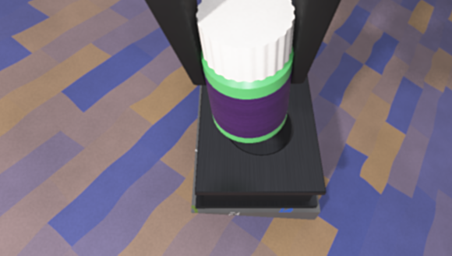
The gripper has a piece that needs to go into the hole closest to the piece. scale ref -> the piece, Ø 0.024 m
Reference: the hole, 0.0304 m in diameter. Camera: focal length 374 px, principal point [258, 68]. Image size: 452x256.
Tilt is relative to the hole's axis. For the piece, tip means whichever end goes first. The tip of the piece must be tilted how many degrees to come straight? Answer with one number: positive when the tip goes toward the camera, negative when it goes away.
+2.4°
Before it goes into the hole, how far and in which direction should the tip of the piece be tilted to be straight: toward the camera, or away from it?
2.4° toward the camera
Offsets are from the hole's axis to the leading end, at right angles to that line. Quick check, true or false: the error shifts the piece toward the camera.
True
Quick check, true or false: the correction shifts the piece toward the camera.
False
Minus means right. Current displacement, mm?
4.3 mm
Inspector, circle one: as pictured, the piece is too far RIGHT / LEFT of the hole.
Left
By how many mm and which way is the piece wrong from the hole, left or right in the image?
4.3 mm left
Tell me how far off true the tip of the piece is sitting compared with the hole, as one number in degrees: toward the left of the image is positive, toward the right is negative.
-6.5°
